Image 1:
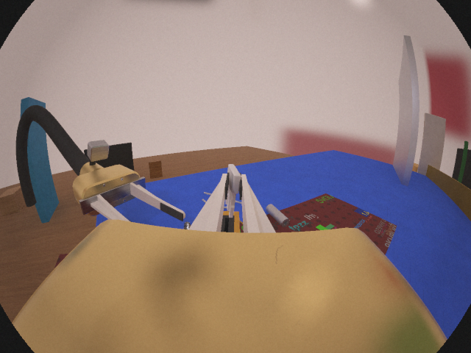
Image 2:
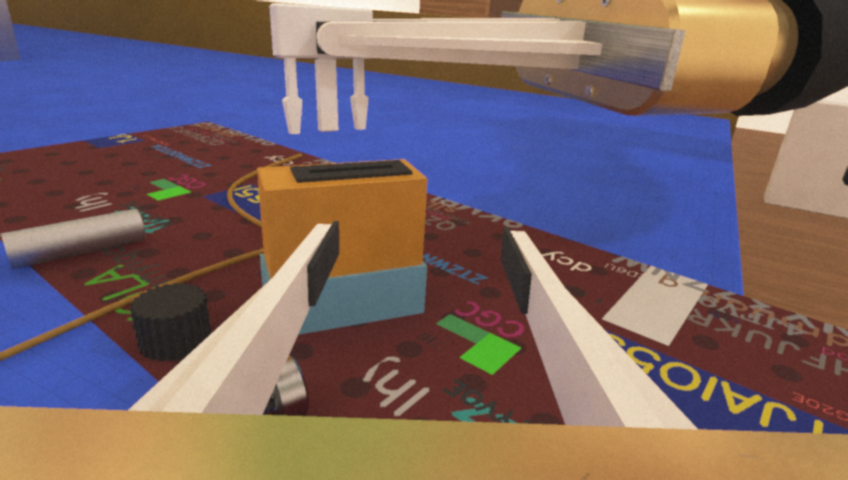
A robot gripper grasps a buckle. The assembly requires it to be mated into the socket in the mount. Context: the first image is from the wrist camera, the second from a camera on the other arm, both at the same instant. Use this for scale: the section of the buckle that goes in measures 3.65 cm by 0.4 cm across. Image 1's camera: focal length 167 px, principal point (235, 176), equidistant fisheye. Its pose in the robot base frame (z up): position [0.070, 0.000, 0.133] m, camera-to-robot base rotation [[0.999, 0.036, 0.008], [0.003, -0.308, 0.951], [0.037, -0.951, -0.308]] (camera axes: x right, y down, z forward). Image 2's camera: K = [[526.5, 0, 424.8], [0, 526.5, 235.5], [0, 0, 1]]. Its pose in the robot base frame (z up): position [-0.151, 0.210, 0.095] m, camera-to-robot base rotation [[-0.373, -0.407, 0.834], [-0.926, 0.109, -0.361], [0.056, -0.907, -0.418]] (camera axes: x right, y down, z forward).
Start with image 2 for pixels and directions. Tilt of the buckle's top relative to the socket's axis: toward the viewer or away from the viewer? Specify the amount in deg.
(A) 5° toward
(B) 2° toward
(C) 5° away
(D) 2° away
C
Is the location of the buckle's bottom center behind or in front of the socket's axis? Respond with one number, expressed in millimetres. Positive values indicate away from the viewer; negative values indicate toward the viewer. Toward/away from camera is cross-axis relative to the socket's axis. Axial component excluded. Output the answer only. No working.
-0.2
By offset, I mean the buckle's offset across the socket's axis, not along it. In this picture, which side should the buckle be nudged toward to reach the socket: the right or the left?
It should be nudged toward the right.
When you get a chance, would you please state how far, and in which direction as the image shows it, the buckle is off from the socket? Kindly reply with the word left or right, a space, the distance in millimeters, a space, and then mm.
left 9.7 mm
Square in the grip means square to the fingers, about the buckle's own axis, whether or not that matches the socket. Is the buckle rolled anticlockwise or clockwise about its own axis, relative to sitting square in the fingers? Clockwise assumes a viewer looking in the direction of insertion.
anticlockwise
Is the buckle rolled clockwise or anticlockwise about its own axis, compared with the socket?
anticlockwise
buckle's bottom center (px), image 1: (228, 209)
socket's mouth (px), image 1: (226, 226)
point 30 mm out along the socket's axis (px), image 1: (226, 202)
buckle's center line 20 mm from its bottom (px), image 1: (230, 193)
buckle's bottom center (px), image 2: (328, 130)
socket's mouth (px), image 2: (351, 168)
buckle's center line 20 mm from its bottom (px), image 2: (326, 80)
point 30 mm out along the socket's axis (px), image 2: (351, 98)
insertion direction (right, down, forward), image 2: [-0.06, 0.91, 0.42]
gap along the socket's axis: 16.5 mm
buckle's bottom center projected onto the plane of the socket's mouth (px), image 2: (329, 168)
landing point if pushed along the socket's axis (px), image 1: (228, 222)
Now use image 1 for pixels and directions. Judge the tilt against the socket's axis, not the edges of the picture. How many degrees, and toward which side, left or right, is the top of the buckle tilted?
5 degrees, right
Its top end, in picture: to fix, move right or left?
left
